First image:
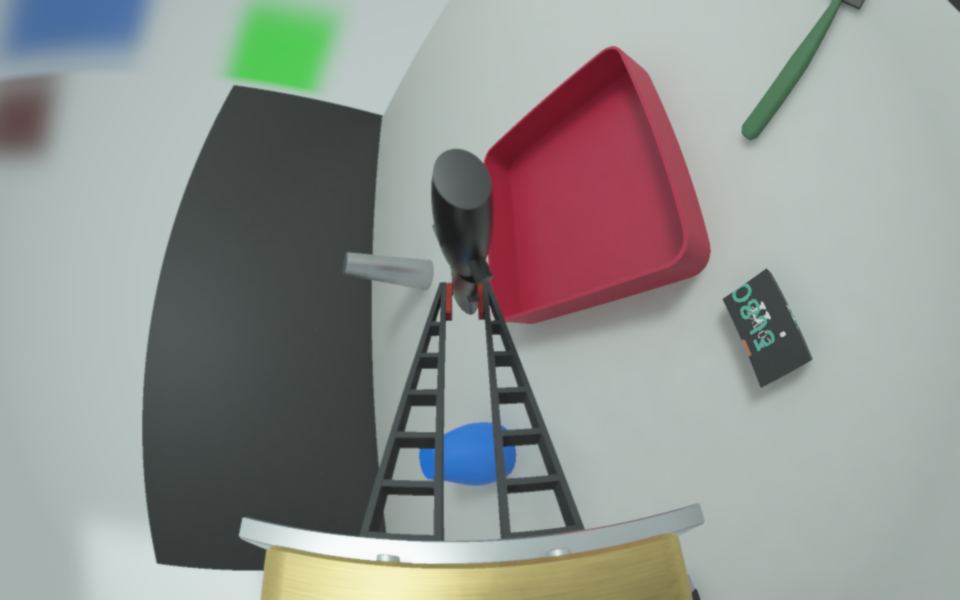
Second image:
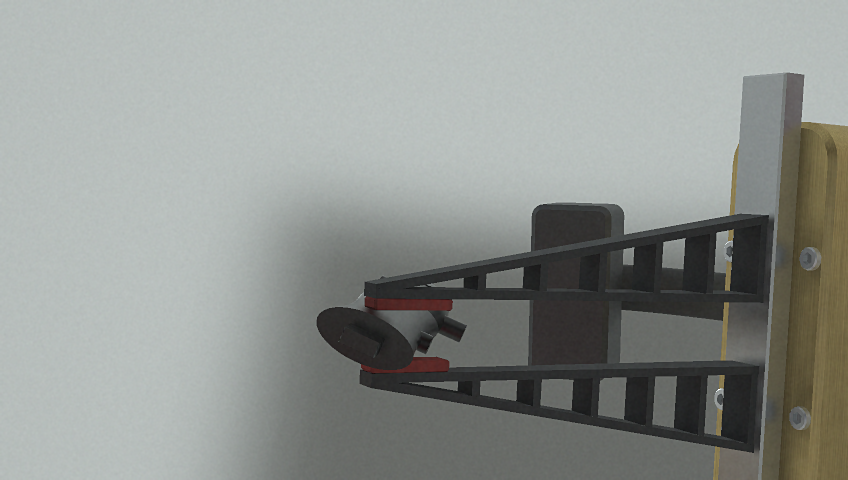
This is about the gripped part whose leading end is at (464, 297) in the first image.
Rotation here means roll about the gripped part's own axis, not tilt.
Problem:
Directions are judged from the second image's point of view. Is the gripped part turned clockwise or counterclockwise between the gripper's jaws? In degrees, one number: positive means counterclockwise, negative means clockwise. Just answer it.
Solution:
-21
